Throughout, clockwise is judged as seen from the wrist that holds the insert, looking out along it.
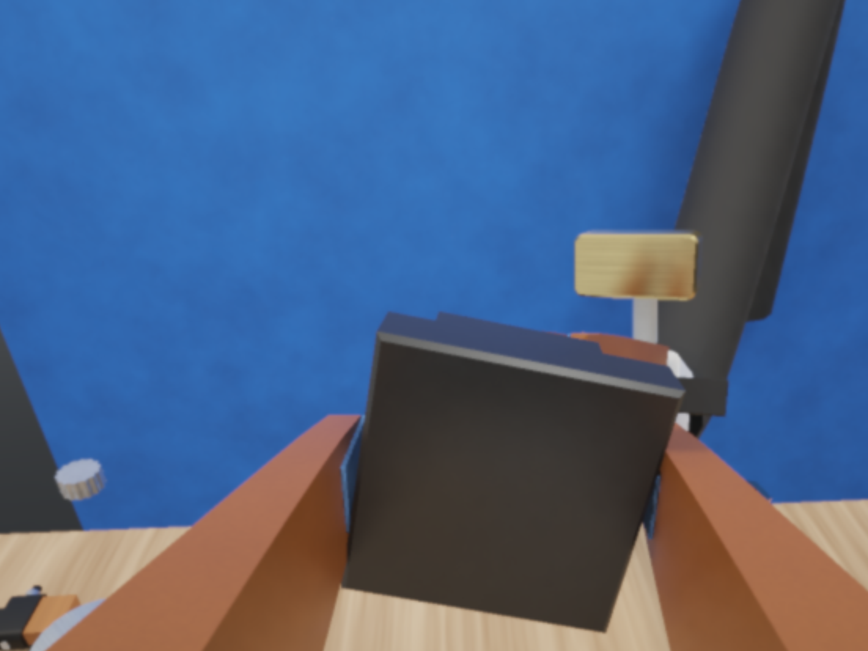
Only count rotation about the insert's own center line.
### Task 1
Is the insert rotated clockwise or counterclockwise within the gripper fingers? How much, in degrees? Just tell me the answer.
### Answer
clockwise, 11 deg

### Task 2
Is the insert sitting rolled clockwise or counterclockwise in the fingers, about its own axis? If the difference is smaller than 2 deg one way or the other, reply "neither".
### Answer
clockwise

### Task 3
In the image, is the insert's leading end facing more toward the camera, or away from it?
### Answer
away
